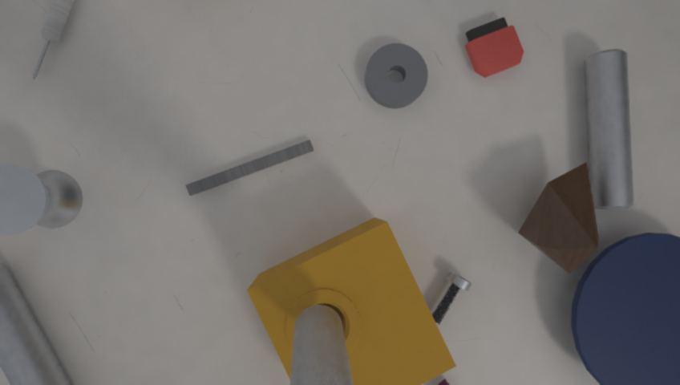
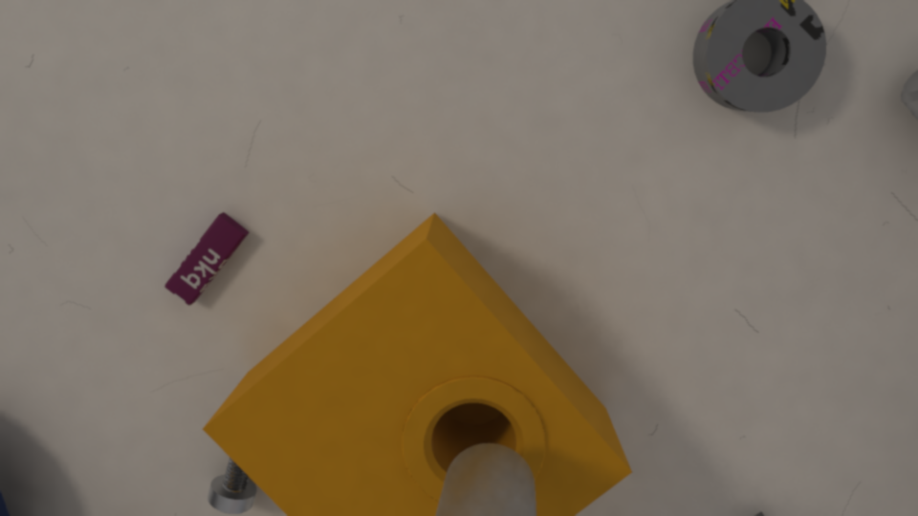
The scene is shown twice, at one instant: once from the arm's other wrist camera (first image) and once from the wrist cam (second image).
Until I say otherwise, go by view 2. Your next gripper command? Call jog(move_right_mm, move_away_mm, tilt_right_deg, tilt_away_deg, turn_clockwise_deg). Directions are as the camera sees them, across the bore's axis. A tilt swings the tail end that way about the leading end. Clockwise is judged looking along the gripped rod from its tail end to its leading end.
jog(-4.1, -4.4, 3, 7, 0)
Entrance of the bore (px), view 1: [323, 326]
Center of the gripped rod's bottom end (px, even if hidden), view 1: [318, 325]
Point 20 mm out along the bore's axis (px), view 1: [324, 340]
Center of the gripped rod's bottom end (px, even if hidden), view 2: [489, 484]
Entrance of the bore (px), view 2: [473, 445]
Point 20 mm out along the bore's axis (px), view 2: [473, 480]
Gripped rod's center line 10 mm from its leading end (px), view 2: [488, 499]
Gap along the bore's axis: 13.9 mm
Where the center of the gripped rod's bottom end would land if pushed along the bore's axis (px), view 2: [488, 460]
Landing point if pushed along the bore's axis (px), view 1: [318, 317]
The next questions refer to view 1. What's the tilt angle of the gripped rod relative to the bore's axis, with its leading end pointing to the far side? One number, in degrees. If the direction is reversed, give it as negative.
-8
